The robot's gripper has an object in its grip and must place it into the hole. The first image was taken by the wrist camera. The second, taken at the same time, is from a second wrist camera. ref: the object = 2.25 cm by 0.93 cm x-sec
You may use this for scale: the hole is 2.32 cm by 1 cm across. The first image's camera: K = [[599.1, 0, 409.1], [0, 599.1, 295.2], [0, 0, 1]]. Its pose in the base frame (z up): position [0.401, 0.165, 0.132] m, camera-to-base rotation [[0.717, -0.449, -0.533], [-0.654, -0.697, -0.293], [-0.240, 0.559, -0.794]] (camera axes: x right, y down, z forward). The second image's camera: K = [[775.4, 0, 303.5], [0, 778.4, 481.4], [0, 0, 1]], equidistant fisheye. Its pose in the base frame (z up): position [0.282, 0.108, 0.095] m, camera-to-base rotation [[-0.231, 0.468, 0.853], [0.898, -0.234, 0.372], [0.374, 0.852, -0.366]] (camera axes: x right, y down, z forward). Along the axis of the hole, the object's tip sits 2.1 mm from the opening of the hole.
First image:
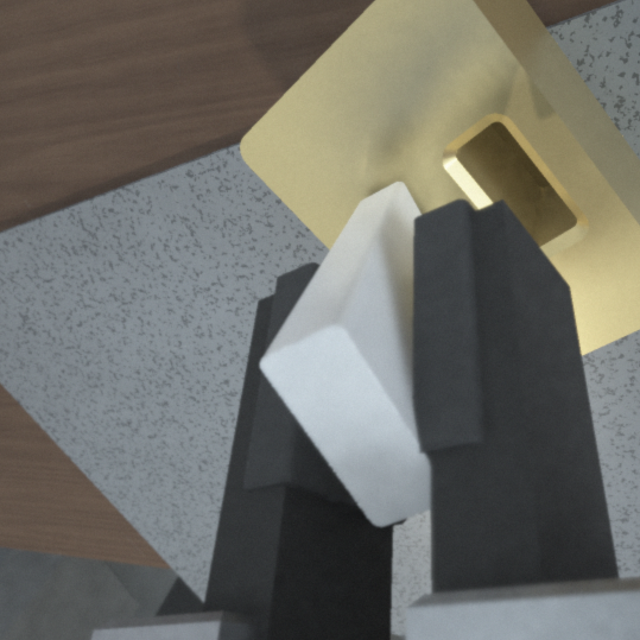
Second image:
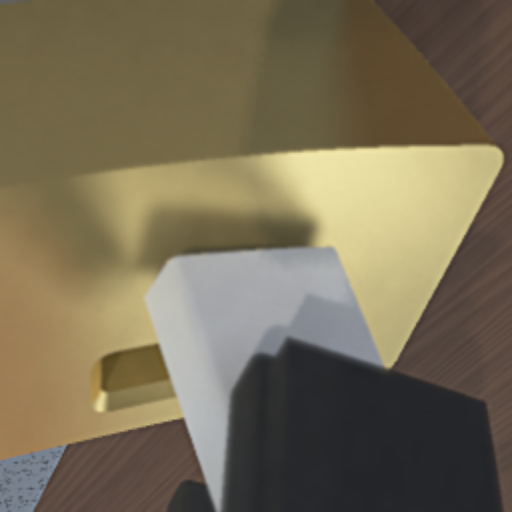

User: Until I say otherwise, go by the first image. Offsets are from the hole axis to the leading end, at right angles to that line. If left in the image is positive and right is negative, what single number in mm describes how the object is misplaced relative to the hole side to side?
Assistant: +14.3 mm
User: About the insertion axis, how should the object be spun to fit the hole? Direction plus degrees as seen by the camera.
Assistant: CCW 12°
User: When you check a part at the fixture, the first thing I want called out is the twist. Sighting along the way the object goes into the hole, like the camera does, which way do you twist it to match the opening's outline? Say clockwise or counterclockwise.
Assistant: counterclockwise
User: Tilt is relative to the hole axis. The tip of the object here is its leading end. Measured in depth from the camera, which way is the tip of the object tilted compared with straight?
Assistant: Away from the camera
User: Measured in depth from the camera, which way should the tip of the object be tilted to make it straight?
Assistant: Toward the camera
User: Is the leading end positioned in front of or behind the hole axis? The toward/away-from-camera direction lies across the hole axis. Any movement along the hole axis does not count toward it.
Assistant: behind
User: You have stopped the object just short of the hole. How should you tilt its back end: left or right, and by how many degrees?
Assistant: Left, 5°
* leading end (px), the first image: [409, 244]
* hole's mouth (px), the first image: [515, 193]
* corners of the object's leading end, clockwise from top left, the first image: [356, 202], [401, 178], [460, 284], [417, 304]
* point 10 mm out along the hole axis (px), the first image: [509, 220]
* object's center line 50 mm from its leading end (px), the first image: [369, 395]
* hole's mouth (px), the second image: [186, 367]
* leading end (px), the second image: [242, 270]
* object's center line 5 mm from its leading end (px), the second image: [256, 308]
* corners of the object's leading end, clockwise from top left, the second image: [170, 256], [338, 245], [300, 283], [141, 299]
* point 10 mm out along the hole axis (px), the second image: [209, 428]
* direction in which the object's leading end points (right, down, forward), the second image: [-0.35, -0.93, 0.13]
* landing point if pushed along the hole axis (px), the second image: [236, 257]
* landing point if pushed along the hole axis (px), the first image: [412, 238]
